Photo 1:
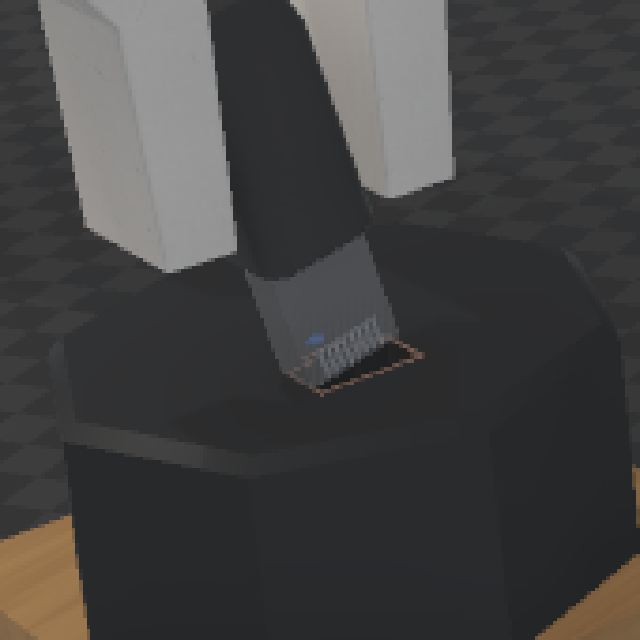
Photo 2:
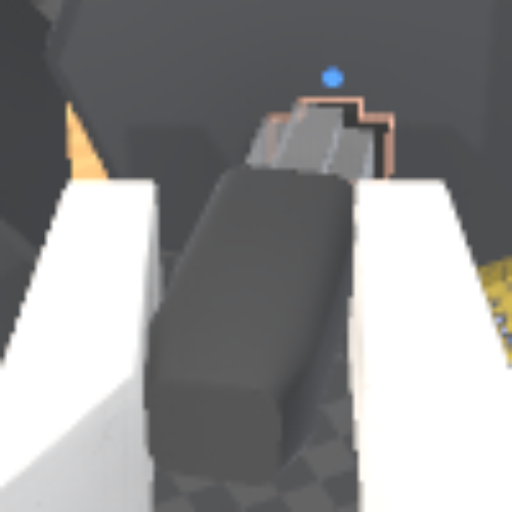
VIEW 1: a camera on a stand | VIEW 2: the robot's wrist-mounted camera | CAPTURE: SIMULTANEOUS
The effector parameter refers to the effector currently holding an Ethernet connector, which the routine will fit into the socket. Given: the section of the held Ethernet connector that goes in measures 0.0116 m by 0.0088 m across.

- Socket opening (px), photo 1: [354, 364]
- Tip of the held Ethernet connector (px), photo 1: [341, 355]
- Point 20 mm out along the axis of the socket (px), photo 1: [334, 194]
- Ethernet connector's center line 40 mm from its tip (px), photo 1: [228, 40]
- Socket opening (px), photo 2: [330, 149]
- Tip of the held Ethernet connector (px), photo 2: [319, 151]
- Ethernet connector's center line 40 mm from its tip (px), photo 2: [229, 386]
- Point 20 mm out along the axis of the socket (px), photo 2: [339, 253]
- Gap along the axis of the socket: 1.4 mm
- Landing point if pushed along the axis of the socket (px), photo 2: [318, 145]
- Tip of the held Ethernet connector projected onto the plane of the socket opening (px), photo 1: [342, 366]
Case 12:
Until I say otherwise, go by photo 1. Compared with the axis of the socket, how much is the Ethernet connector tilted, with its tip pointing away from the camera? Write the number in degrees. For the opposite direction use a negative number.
6
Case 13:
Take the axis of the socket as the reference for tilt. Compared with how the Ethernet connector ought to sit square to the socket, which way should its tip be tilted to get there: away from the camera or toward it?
Toward it
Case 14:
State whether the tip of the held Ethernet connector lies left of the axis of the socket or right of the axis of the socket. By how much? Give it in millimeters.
Left, 1.3 mm
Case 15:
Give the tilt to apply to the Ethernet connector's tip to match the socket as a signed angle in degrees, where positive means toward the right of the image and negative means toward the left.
-11°
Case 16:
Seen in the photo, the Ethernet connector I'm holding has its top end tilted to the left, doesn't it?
Yes
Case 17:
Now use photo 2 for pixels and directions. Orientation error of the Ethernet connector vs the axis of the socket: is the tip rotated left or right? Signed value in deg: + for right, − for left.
13
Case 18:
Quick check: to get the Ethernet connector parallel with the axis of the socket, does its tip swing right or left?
Left
